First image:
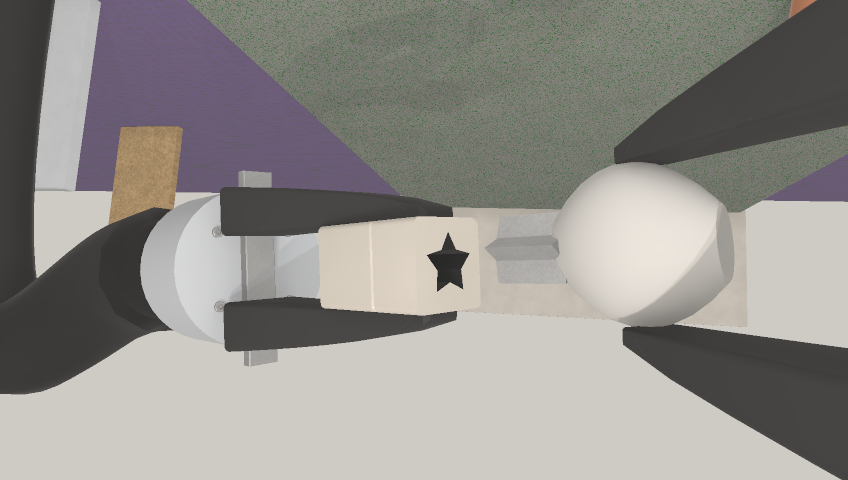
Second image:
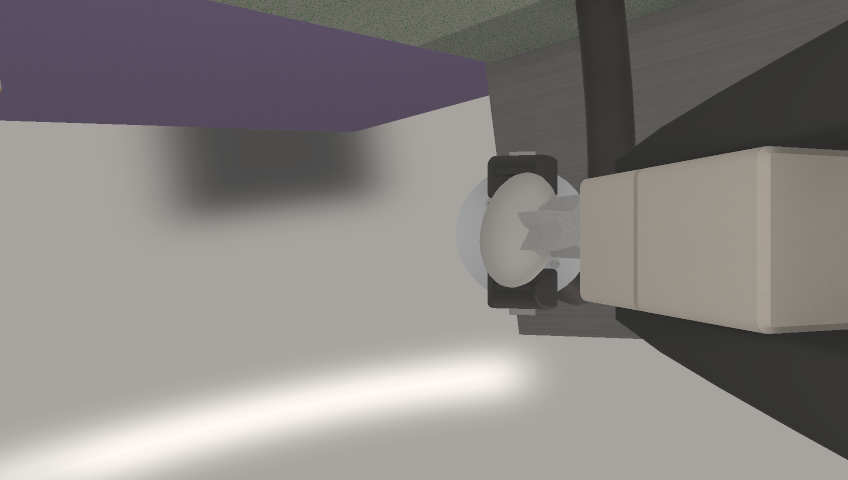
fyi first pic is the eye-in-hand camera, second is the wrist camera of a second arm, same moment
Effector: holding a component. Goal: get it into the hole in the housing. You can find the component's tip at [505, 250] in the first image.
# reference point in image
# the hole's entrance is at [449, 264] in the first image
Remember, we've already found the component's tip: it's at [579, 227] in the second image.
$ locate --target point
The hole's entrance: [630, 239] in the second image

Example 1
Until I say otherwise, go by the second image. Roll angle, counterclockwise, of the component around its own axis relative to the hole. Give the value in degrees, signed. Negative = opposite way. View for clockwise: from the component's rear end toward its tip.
12

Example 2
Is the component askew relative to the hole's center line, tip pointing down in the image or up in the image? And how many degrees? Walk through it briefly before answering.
Tip at [579, 227]
50 mm back along its center line: [505, 230]
If it were straight, that would be at [505, 230]
The difference has a component of 0.0 px up in the image
At about 2.72 px/mm, that's 0.0 / 2.72 = 0.0 mm
Its rear end leans asin(0.0 / 50) = 0° that way
Answer: 0°
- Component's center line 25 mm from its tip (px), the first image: [582, 247]
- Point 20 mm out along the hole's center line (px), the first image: [499, 263]
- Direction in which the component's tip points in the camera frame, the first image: [-0.69, 0.04, 0.72]
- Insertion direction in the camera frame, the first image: [-0.69, 0.04, 0.72]
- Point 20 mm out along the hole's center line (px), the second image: [586, 239]
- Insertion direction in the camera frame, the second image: [0.28, 0.00, -0.96]
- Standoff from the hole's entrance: 21.1 mm
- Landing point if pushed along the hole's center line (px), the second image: [625, 225]
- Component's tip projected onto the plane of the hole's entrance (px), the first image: [452, 252]
